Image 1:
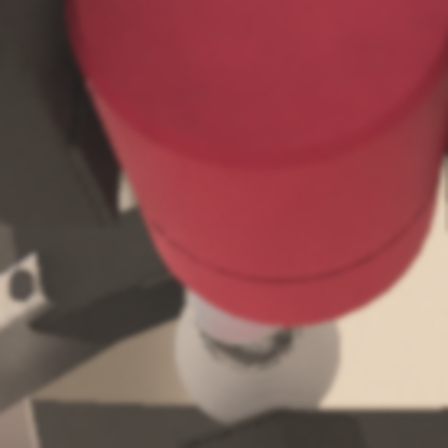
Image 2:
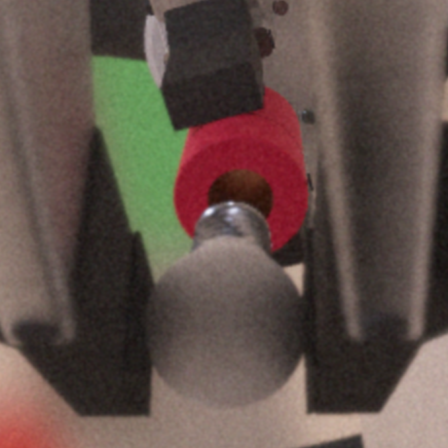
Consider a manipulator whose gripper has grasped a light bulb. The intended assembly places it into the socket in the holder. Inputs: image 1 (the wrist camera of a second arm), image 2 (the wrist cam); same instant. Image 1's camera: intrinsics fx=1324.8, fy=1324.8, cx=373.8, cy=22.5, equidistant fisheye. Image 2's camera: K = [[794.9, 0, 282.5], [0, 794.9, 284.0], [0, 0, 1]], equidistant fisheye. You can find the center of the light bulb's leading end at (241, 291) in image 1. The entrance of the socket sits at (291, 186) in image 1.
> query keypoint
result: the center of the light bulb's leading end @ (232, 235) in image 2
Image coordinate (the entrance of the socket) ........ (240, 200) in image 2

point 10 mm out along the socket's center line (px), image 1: (295, 224)
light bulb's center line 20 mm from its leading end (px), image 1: (255, 338)
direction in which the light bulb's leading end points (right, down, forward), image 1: [0.01, -0.47, -0.88]
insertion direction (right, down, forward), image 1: [0.01, -0.47, -0.88]
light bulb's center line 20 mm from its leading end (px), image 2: (227, 306)
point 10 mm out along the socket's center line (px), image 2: (238, 223)
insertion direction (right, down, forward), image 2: [-0.02, -0.51, 0.86]
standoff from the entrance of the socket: 27.6 mm
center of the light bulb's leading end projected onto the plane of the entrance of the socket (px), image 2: (237, 167)
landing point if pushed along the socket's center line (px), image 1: (215, 199)
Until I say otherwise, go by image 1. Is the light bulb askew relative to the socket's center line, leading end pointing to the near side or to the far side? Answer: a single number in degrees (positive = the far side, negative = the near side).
0
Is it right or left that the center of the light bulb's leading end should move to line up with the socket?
right
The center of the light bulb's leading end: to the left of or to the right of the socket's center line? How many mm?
6.6 mm left
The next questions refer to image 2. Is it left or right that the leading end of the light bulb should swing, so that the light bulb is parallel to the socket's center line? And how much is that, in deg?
0°
